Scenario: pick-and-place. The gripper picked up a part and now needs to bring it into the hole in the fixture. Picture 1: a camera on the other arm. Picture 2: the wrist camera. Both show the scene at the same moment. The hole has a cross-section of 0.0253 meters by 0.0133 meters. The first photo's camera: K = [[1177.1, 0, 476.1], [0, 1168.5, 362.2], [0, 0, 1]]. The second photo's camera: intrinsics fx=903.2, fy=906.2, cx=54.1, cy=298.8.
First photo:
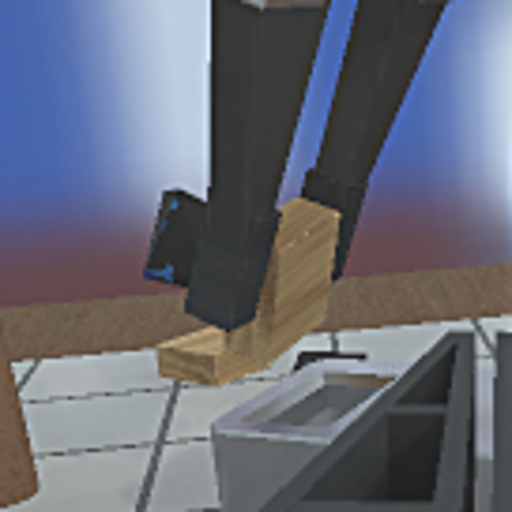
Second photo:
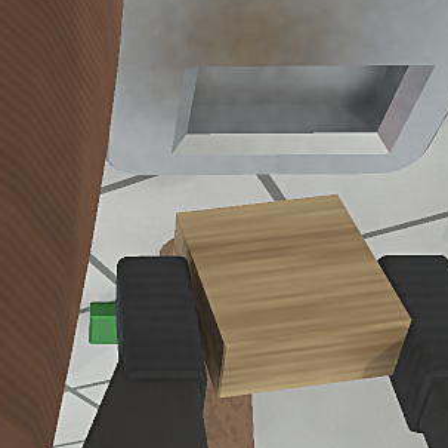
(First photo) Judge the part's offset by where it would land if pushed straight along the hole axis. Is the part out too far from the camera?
Yes

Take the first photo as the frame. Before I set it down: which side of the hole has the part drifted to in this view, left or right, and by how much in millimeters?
Left, 7.4 millimeters

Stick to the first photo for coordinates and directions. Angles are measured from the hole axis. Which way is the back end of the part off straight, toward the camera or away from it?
Toward the camera, by 17°.

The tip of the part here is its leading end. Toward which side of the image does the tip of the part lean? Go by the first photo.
Left

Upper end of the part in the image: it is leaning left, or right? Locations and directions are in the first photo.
right
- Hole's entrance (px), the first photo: [323, 397]
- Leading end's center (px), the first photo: [275, 334]
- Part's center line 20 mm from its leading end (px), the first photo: [287, 240]
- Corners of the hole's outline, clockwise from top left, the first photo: [255, 417], [324, 374], [386, 378], [321, 423]
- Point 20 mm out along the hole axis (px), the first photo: [312, 291]
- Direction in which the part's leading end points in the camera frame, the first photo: [-0.19, 0.84, 0.52]
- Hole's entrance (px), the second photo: [294, 113]
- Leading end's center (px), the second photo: [252, 229]
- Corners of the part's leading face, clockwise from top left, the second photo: [175, 211], [336, 192], [324, 246], [171, 265]
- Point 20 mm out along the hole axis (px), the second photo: [314, 250]
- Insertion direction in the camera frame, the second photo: [0.00, -0.89, 0.46]
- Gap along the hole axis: 10.2 mm
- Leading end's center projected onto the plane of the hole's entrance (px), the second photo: [245, 166]
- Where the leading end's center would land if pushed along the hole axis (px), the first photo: [281, 386]
